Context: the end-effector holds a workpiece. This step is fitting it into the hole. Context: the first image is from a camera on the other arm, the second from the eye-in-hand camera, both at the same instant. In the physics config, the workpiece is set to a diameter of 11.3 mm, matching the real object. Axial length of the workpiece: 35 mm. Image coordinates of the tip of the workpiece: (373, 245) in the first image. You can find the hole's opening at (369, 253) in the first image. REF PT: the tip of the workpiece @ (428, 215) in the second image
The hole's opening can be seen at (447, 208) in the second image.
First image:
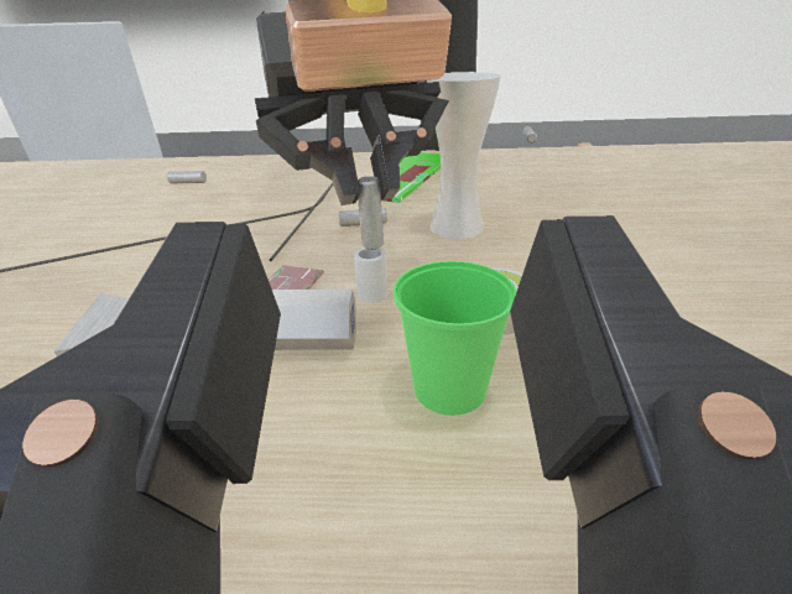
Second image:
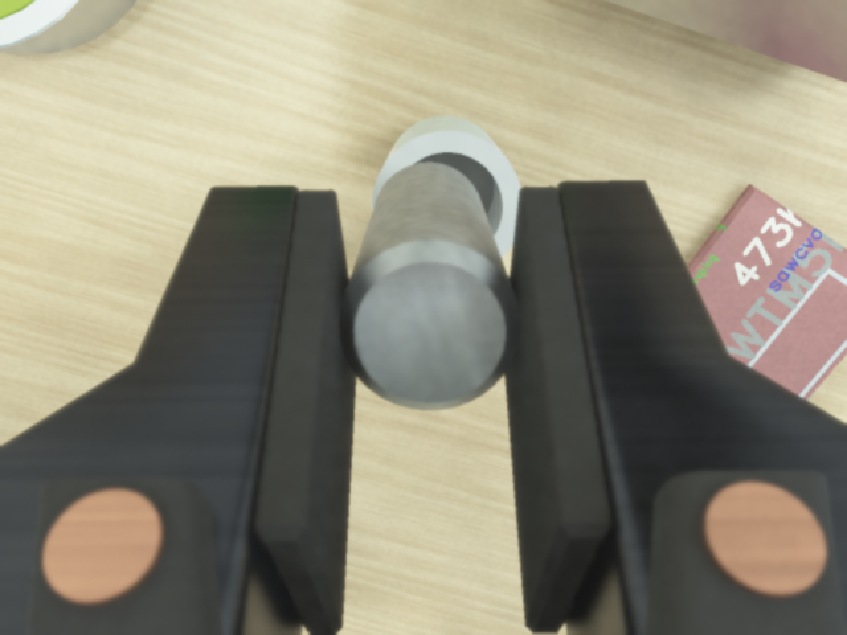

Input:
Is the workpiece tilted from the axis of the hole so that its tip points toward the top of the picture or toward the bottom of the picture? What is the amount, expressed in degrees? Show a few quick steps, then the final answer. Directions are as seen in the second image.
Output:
Tip at (428, 215)
30 mm back along its center line: (429, 308)
If it were straight, that would be at (424, 299)
The difference has a component of 8.8 px toward the bottom of the picture
At about 14.26 px/mm, that's 8.8 / 14.26 = 0.6 mm
Its rear end leans asin(0.6 / 30) = 1° that way, so its tip points toward the top of the picture
Final answer: Up, 1 deg
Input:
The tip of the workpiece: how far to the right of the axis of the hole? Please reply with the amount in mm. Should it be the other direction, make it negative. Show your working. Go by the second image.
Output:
Tip at (428, 215), hole at (447, 208)
Gap along the axis ≈ 4.2 mm
Pushed straight in, it lands at (428, 208)
Its miss has a component of 18.6 px left
Scale that way ≈ 9.14 px/mm
Offset = 18.6 / 9.14 = 2.0 mm
Final answer: -2.0
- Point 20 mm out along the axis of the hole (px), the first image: (367, 217)
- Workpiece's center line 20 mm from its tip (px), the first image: (370, 208)
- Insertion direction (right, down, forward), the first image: [0.04, 0.84, 0.54]
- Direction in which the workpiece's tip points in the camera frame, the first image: [0.05, 0.85, 0.52]
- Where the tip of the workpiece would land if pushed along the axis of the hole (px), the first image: (373, 253)
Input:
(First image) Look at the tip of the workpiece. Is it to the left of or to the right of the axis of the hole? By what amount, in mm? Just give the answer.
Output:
Right, 2.0 mm
